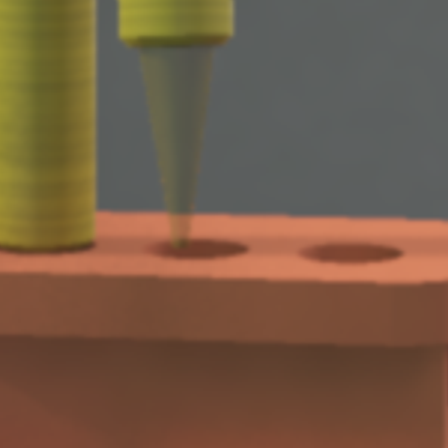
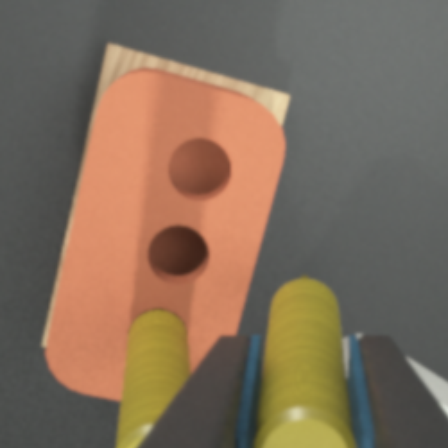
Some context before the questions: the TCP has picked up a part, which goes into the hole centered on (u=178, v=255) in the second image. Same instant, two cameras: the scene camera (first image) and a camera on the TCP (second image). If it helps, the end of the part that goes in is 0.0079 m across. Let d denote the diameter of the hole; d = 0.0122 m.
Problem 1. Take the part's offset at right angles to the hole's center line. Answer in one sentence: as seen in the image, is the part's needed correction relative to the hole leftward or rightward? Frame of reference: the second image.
Its needed correction is leftward.
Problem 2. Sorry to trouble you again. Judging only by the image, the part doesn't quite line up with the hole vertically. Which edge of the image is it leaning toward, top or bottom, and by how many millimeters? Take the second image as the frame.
Bottom, 4 mm
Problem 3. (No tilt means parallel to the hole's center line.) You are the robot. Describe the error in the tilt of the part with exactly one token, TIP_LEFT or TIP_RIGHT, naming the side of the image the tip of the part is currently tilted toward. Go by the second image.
TIP_RIGHT
